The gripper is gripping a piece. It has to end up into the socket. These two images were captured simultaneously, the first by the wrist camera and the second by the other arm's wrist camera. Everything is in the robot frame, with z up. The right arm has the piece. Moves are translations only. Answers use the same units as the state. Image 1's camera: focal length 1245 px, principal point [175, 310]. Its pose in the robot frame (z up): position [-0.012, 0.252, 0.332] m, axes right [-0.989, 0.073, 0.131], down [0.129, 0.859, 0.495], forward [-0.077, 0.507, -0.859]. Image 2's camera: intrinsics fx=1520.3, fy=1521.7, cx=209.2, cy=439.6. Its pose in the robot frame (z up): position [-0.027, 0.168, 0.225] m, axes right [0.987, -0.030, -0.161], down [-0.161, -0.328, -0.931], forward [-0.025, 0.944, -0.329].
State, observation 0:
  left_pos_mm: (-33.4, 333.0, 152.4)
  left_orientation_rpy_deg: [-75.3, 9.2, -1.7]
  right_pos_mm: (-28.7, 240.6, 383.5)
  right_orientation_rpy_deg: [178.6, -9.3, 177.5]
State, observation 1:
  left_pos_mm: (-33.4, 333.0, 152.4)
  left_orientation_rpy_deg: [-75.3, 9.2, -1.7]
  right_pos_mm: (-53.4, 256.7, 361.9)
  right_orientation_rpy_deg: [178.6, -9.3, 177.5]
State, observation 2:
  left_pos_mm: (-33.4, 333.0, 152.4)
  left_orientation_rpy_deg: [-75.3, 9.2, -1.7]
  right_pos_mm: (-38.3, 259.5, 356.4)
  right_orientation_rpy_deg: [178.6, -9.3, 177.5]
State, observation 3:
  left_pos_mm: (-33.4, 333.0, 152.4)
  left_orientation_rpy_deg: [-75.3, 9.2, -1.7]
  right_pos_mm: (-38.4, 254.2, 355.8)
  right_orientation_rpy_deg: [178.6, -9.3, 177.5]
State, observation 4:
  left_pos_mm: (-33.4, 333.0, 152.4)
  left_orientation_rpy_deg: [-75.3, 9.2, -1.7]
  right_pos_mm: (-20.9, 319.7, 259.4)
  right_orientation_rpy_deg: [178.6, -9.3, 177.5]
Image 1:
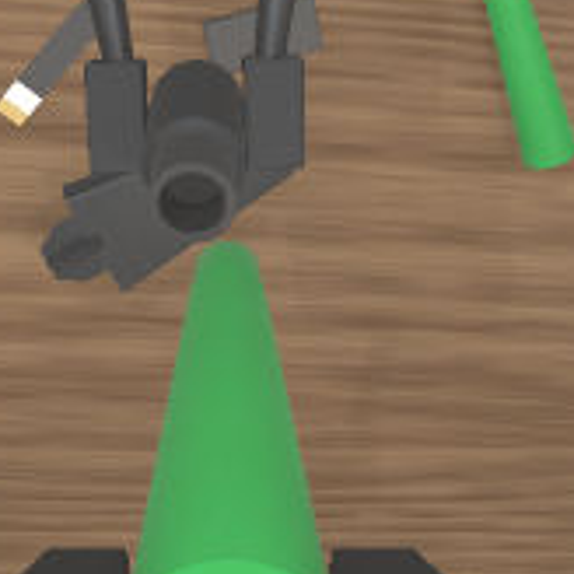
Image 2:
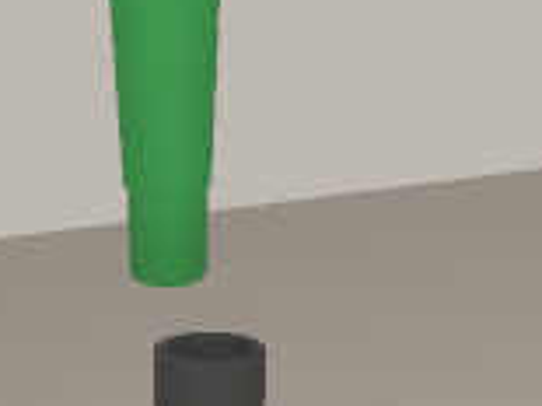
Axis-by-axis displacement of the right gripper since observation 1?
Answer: (32.5, 63.0, -102.5)

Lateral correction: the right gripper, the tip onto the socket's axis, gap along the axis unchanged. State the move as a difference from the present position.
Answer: (4.3, -7.0, -0.9)

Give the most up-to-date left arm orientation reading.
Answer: [-75.3, 9.2, -1.7]
